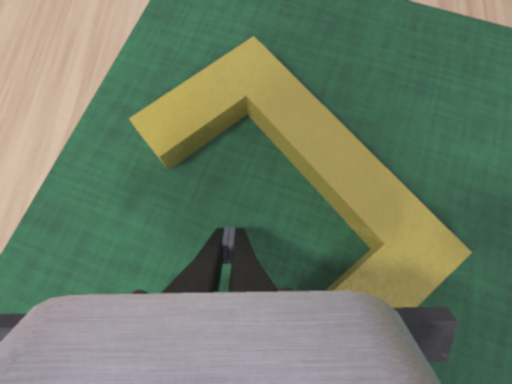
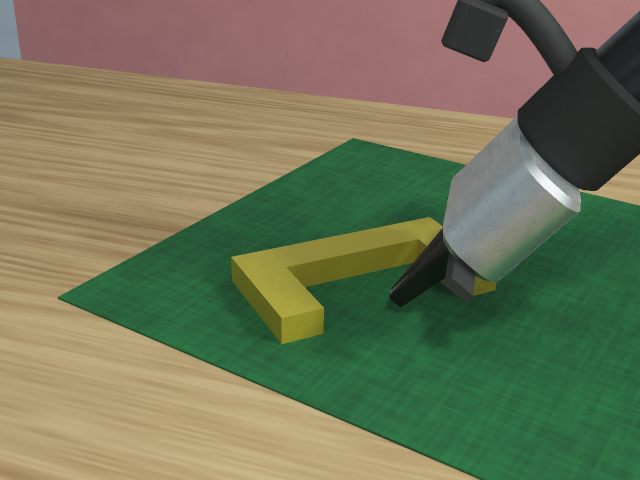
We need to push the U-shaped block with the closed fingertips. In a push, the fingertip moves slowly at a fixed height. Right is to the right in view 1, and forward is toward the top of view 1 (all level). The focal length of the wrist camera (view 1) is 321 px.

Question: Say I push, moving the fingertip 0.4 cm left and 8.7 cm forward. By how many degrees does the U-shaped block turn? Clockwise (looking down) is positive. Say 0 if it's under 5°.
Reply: 18
